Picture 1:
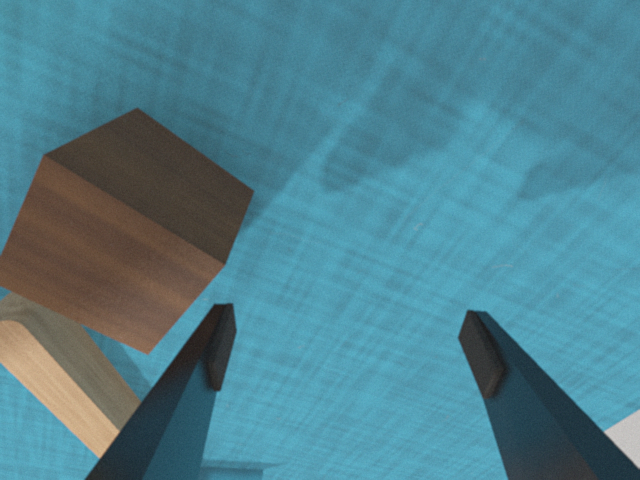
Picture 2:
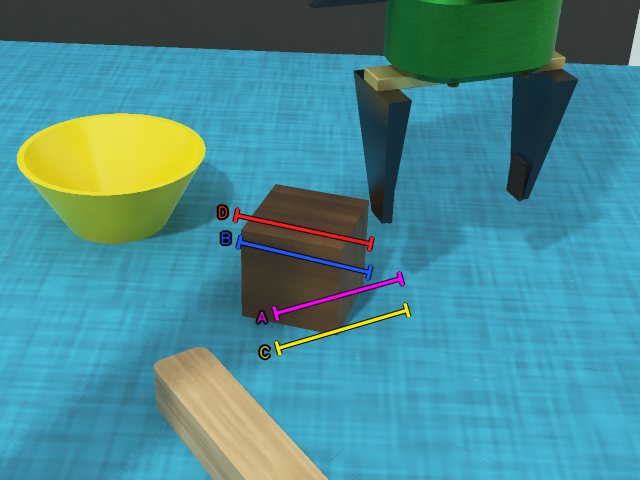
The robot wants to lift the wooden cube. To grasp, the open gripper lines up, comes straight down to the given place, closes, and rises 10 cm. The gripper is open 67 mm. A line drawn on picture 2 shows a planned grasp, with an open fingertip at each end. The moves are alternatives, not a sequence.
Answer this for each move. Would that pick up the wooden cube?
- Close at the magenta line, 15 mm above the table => No
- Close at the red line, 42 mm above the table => Yes
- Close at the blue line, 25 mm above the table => Yes
